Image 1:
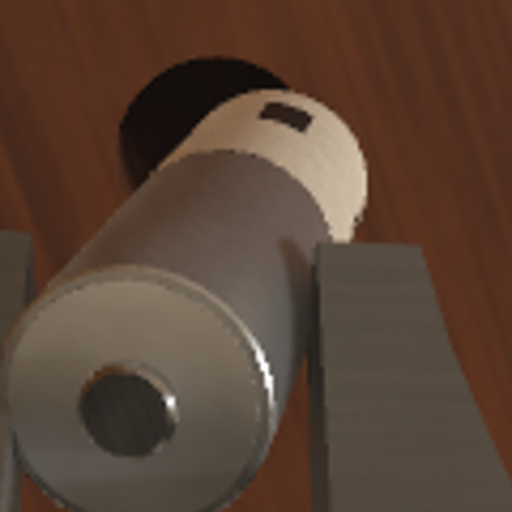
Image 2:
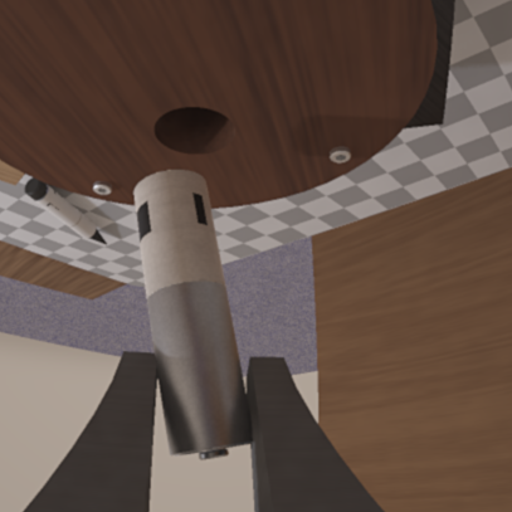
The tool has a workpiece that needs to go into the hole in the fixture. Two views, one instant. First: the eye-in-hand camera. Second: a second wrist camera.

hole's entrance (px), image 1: x=216, y=156
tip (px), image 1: x=274, y=181
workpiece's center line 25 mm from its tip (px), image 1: x=218, y=269
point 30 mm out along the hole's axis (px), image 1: x=223, y=246
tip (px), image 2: x=170, y=187
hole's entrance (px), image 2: x=194, y=132
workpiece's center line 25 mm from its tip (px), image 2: x=189, y=309
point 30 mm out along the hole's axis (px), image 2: x=188, y=268
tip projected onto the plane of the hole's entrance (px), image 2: x=174, y=133
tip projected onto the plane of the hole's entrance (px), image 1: x=267, y=147

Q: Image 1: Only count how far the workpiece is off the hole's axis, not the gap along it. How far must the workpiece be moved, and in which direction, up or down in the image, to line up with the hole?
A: 0.7 mm down

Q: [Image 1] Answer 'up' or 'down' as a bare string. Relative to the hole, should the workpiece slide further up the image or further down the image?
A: down

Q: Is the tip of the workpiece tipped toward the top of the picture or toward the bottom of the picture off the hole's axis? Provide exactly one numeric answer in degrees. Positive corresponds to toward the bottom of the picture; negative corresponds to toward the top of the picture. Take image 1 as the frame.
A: -0.5

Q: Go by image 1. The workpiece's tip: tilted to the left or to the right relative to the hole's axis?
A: right

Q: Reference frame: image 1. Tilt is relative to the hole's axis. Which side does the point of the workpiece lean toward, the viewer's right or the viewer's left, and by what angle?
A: The viewer's right, 10.9°

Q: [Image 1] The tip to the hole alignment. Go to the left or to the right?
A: left

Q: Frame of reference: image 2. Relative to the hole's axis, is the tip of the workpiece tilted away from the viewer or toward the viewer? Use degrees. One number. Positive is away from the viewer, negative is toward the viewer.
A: 1.1

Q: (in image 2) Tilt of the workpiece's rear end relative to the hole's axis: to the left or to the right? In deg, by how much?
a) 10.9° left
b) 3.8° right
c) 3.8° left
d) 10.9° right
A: d

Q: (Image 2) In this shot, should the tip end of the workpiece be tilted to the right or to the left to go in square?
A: It should be tilted to the right.
